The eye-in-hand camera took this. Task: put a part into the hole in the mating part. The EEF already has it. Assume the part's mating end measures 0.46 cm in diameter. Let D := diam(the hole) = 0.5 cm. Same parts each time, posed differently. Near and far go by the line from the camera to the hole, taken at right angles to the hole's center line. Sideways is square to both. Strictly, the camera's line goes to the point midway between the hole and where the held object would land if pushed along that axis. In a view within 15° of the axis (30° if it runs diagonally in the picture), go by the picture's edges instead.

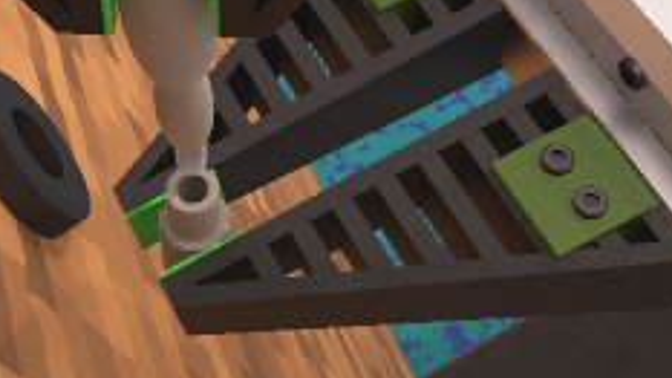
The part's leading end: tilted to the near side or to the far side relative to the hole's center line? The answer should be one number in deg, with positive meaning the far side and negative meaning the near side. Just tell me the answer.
13
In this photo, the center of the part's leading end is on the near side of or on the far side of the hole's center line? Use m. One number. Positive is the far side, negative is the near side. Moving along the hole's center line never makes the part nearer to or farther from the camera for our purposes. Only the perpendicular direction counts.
0.0018
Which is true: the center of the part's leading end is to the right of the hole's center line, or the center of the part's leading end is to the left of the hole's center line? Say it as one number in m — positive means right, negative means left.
0.0002
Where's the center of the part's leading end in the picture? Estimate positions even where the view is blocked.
(192, 158)

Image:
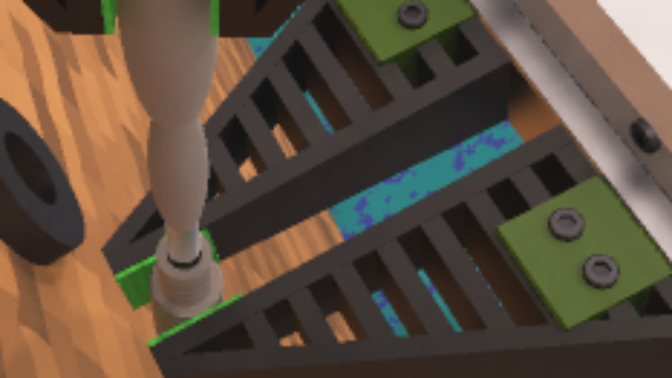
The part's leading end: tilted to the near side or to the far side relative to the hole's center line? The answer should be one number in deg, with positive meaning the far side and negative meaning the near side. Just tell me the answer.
0
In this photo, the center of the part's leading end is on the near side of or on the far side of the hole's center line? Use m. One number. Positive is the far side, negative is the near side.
0.0000
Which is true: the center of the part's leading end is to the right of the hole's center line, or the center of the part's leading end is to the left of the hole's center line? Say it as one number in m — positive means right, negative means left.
0.0000
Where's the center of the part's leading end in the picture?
(183, 248)

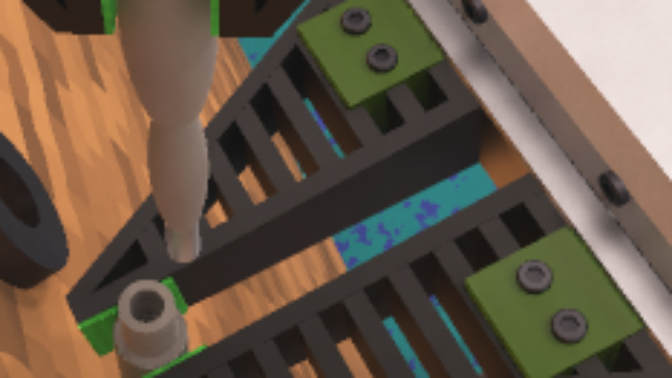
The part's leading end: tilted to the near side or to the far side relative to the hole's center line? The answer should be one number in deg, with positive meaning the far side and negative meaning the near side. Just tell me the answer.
0
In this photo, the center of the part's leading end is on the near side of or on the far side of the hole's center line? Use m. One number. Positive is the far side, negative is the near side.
0.0070
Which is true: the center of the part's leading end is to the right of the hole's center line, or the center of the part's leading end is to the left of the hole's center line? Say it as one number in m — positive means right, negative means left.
0.0059
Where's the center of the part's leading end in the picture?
(183, 248)

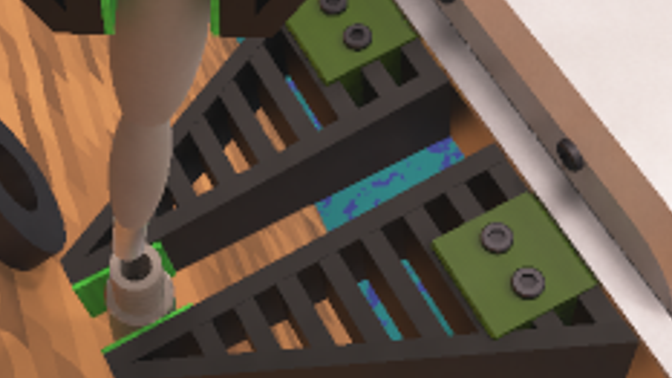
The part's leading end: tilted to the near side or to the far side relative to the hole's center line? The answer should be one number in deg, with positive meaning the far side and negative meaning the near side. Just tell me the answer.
1
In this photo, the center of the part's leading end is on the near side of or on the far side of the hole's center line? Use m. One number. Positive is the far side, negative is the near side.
-0.0023
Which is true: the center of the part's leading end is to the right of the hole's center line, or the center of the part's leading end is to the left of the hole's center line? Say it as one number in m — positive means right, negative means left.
-0.0007
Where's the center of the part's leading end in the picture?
(127, 246)

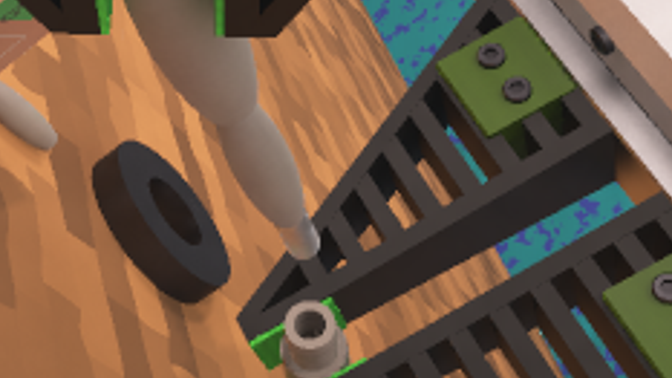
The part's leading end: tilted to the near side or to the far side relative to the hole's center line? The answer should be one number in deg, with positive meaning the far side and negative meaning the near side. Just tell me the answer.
-1
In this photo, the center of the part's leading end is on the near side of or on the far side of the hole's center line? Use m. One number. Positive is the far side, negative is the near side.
0.0000
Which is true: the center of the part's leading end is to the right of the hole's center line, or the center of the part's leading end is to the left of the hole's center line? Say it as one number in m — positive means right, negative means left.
0.0012
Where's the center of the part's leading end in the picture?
(304, 245)

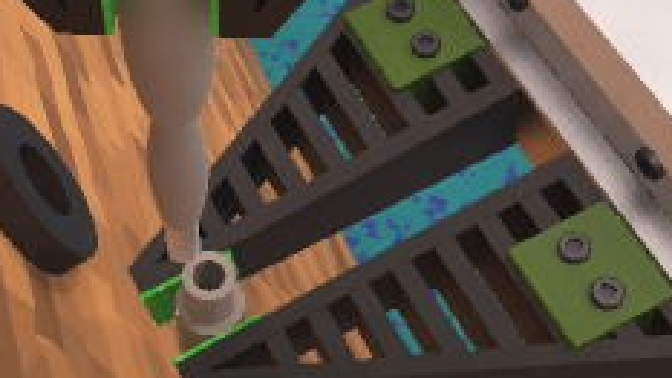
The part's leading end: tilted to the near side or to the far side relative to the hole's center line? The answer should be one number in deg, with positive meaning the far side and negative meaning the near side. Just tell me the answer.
0
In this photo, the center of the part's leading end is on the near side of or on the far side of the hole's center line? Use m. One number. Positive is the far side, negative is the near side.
-0.0009
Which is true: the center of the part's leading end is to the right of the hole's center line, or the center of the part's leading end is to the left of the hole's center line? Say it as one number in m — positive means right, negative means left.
-0.0034
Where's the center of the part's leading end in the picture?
(183, 248)

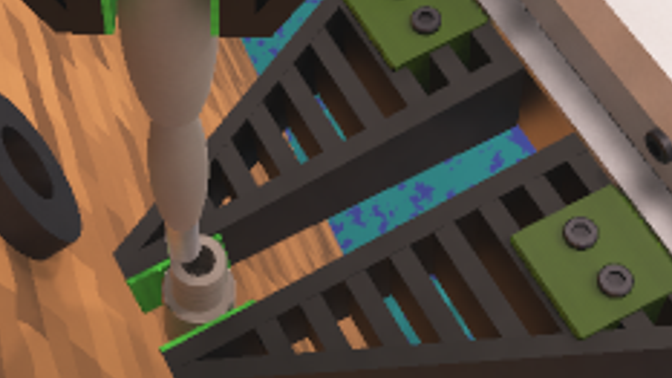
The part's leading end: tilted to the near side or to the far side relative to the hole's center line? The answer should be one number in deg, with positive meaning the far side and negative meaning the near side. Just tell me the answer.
-1
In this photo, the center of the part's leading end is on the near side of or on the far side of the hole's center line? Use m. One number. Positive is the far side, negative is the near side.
0.0010
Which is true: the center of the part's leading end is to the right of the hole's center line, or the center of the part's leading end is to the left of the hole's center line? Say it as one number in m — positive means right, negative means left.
-0.0020
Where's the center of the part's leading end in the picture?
(183, 248)

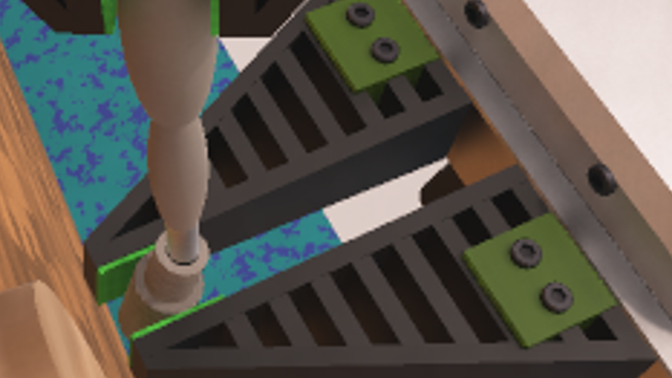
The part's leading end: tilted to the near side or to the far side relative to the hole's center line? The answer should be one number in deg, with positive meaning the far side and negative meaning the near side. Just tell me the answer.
7
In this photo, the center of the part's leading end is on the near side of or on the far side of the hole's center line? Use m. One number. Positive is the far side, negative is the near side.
-0.0035
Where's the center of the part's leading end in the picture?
(183, 248)
